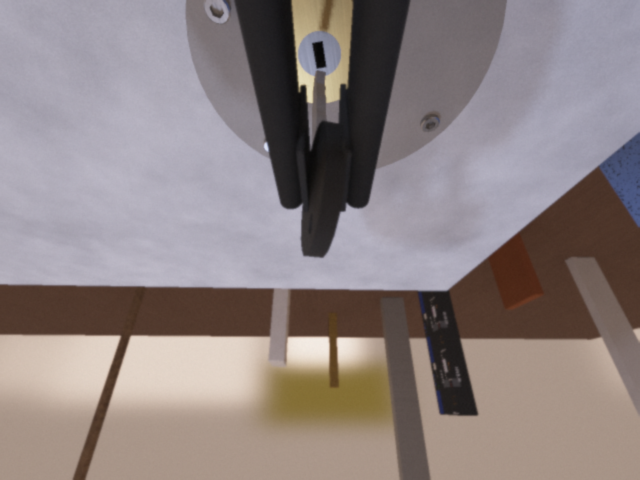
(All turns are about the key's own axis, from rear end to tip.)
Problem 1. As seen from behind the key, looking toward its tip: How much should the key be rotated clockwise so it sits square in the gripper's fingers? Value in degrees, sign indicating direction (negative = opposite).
-13
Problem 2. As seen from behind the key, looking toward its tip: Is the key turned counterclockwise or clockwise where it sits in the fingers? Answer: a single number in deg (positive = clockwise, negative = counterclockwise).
13
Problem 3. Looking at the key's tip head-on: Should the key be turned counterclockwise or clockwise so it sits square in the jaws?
Clockwise
